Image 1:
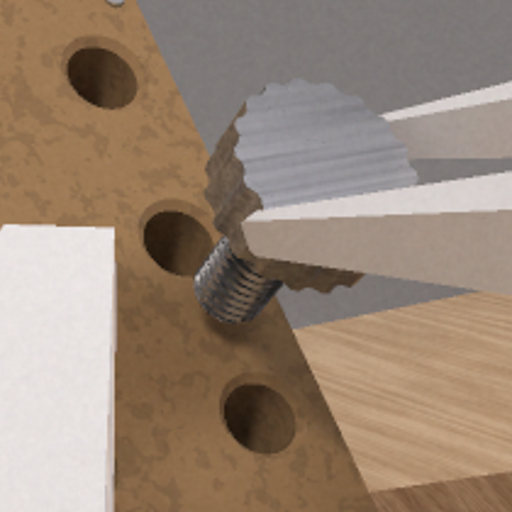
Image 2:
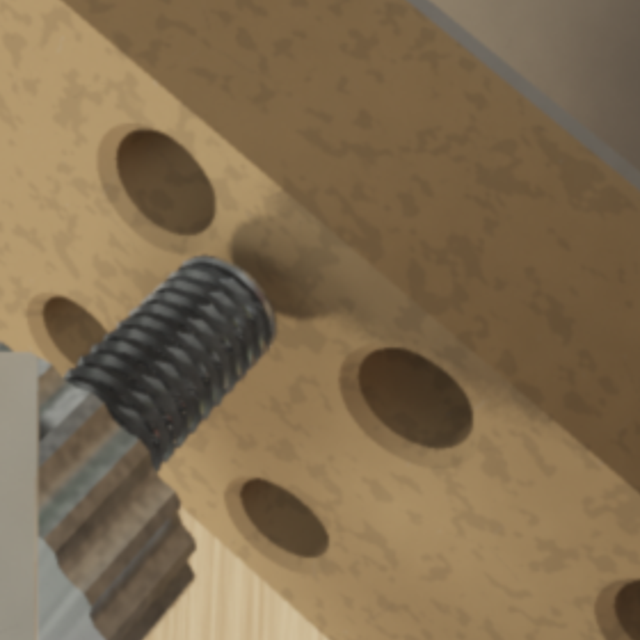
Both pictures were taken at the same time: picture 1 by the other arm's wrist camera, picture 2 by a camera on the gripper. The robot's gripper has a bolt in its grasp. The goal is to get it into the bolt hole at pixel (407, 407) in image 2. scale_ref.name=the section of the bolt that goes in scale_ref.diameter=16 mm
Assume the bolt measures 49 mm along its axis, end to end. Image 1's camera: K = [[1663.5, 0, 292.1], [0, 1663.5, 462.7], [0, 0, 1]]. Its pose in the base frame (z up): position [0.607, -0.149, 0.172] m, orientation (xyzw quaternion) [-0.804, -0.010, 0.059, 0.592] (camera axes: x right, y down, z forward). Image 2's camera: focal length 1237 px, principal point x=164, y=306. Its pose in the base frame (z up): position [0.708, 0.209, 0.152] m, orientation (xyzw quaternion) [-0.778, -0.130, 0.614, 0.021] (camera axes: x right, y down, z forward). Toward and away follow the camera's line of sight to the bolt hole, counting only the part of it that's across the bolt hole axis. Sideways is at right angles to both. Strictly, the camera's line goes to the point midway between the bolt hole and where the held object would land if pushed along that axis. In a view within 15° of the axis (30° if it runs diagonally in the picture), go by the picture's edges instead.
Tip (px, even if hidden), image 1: x=226, y=293
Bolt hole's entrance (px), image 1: x=263, y=414
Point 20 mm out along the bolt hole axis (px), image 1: x=304, y=371
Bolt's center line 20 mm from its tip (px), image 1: x=265, y=244
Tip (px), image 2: x=228, y=303
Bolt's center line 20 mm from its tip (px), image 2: x=133, y=399
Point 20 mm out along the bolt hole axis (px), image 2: x=327, y=511
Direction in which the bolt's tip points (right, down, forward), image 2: [0.59, -0.57, 0.57]
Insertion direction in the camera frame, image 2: [0.59, -0.57, 0.57]
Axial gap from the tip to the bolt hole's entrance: 6 mm
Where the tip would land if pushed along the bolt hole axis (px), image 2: x=256, y=275
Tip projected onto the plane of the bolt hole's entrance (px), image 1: x=215, y=308

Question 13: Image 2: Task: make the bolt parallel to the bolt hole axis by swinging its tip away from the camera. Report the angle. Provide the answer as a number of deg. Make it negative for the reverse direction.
0
